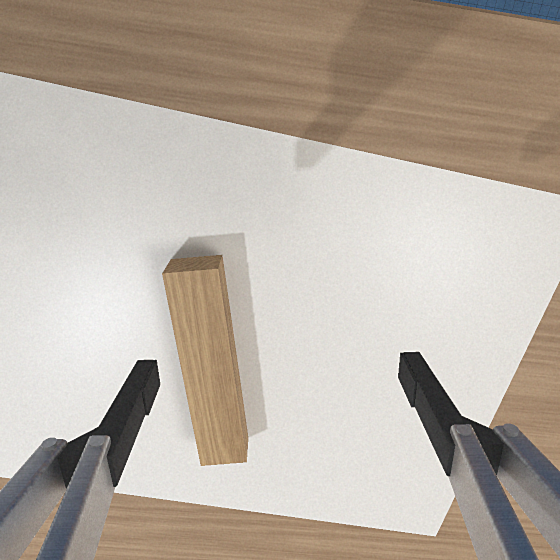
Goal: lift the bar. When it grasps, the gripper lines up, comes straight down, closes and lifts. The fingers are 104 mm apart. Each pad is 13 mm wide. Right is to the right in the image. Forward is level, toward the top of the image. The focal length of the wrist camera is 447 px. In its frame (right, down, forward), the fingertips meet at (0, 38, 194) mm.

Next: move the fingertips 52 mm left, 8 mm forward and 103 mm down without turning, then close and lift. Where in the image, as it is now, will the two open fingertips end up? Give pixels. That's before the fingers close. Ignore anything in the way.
(113, 269) and (276, 264)

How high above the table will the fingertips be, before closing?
12 mm

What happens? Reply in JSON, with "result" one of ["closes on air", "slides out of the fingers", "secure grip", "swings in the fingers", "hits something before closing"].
{"result": "secure grip"}
